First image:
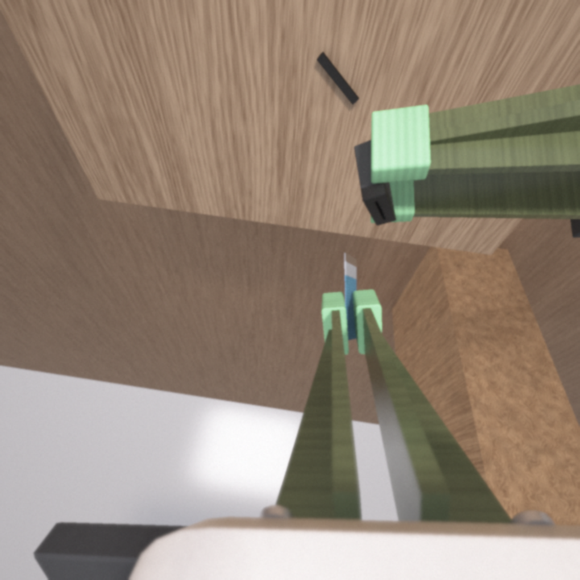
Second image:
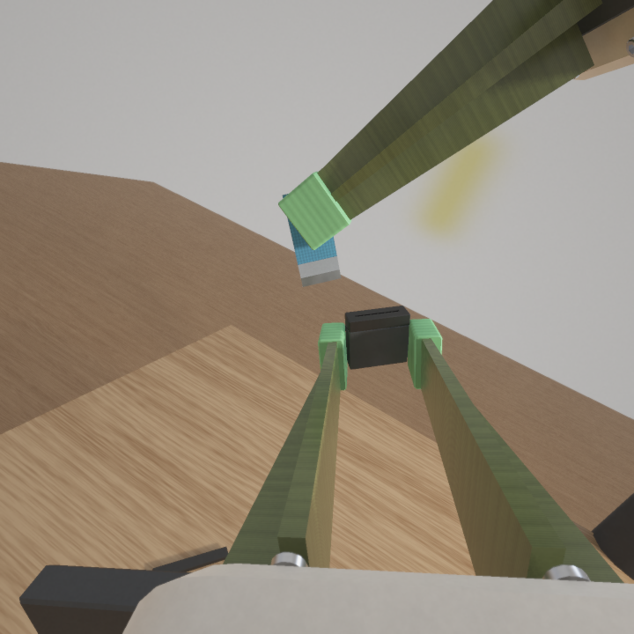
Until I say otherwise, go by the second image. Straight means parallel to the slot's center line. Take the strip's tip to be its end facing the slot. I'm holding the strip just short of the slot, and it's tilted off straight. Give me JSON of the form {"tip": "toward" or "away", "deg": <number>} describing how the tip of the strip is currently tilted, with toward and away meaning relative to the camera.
{"tip": "toward", "deg": 7}

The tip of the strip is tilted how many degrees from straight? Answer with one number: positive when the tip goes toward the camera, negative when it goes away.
+7°

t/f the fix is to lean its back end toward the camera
true

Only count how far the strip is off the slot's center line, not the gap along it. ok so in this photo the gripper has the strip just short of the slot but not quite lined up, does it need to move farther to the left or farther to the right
farther to the right

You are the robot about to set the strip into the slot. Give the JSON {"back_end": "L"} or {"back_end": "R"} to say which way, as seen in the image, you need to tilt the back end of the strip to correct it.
{"back_end": "R"}

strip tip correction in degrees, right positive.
-8

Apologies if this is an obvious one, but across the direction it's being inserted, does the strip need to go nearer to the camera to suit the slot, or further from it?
nearer

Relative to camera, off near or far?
Far
